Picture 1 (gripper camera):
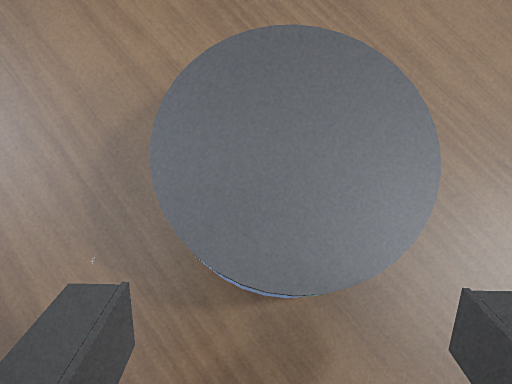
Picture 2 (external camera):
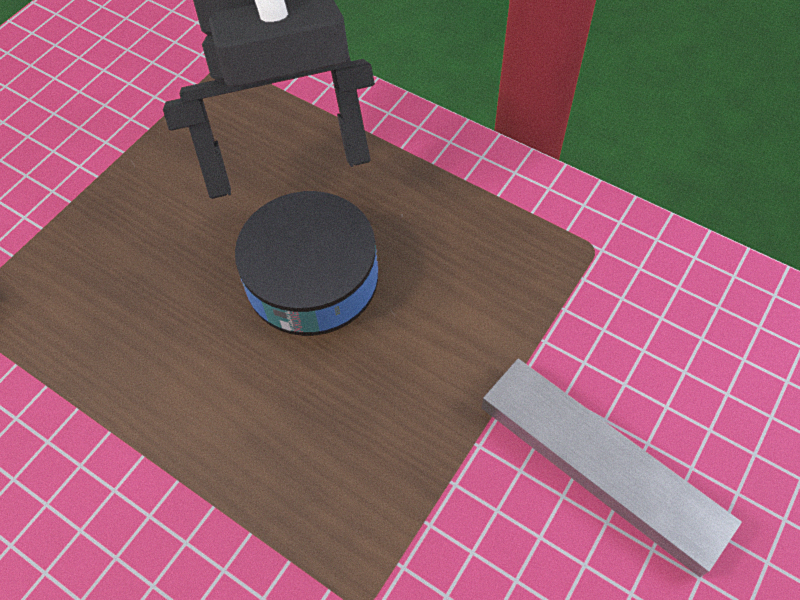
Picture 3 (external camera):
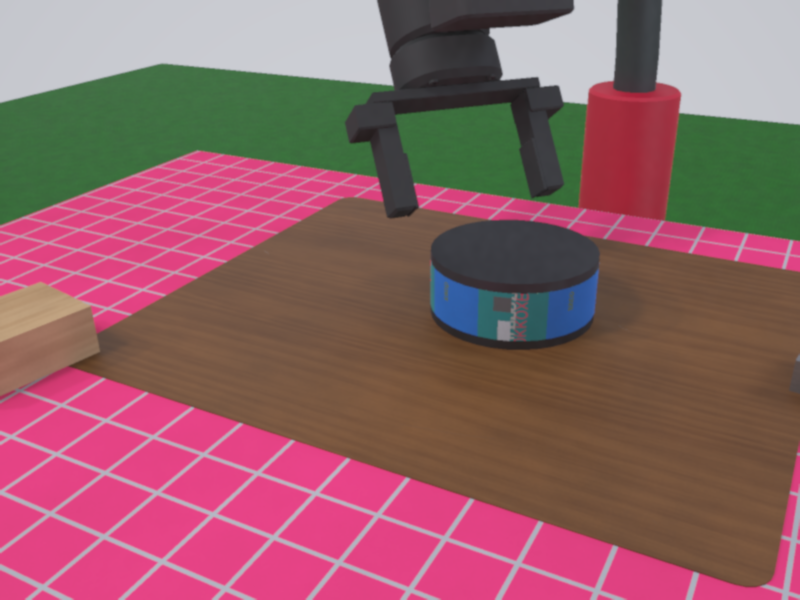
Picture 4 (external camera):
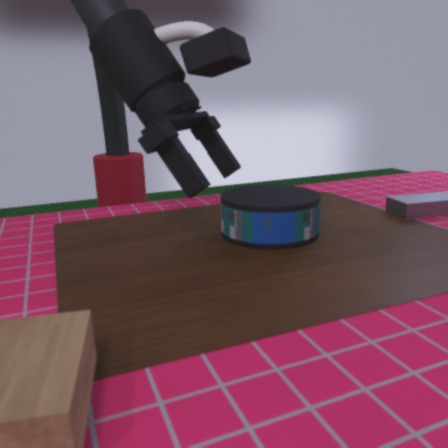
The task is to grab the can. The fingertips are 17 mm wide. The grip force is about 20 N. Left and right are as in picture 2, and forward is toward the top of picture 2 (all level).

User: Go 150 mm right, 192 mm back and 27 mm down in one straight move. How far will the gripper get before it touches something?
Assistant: About 37 mm
